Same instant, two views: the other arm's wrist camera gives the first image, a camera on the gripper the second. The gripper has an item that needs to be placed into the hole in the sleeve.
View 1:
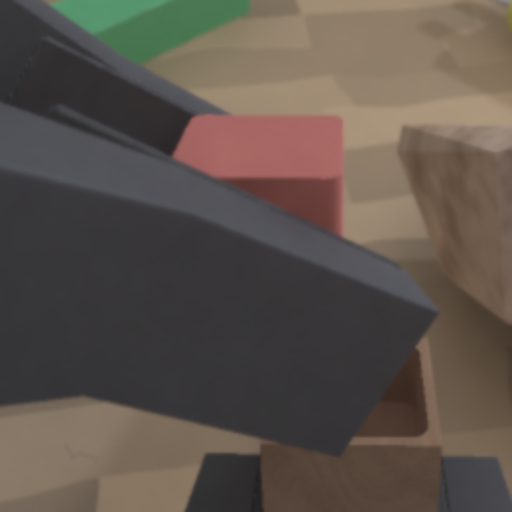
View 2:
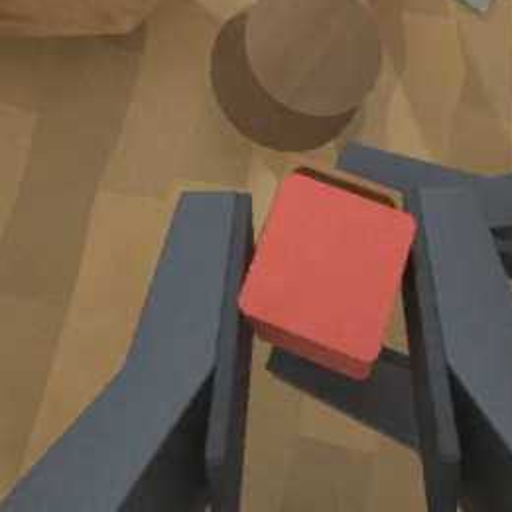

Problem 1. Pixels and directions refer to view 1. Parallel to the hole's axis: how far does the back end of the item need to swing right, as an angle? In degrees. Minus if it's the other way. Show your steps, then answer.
Leading end at (269, 345)
20 mm back along its center line: (262, 177)
If it were straight, that would be at (261, 177)
The difference has a component of 0.6 px right
At about 10.24 px/mm, that's 0.6 / 10.24 = 0.1 mm
Its back end leans asin(0.1 / 20) = 0° that way
Final answer: 0

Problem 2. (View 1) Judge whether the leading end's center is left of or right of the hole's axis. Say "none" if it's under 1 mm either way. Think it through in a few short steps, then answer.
Leading end at (269, 345), hole at (351, 386)
Gap along the axis ≈ 8.0 mm
Pushed straight in, it lands at (272, 403)
Its miss has a component of 79.5 px left
Scale that way ≈ 8.75 px/mm
Offset = 79.5 / 8.75 = 9.1 mm
Final answer: Left

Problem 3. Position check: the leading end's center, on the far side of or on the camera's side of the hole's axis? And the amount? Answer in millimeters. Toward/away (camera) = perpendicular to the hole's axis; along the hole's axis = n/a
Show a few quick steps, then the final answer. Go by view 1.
Leading end at (269, 345), hole at (351, 386)
Gap along the axis ≈ 8.0 mm
Pushed straight in, it lands at (272, 403)
Its miss has a component of 15.5 px towards the camera
Scale that way ≈ 5.7 px/mm
Offset = 15.5 / 5.7 = 2.7 mm
Final answer: 2.7 mm to the camera's side

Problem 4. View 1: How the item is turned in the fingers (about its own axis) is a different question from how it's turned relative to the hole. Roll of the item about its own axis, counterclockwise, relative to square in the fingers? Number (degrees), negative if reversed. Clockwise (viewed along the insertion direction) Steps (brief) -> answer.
Across its leading end, its midline runs from (196, 344) to (342, 346)
Square in the fingers, that would run from (197, 360) to (337, 331)
So it's rolled about 21° clockwise
Final answer: -21
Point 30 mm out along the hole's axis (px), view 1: (352, 146)
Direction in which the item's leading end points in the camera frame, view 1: [0.00, 0.90, 0.44]
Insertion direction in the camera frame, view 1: [0.00, 0.90, 0.44]
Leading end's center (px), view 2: (328, 296)
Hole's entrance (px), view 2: (328, 235)
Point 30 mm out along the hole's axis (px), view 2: (328, 179)
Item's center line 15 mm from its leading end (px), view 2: (328, 276)
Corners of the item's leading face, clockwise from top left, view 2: (294, 218), (402, 259), (366, 383), (251, 336)
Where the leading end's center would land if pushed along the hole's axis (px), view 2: (328, 305)
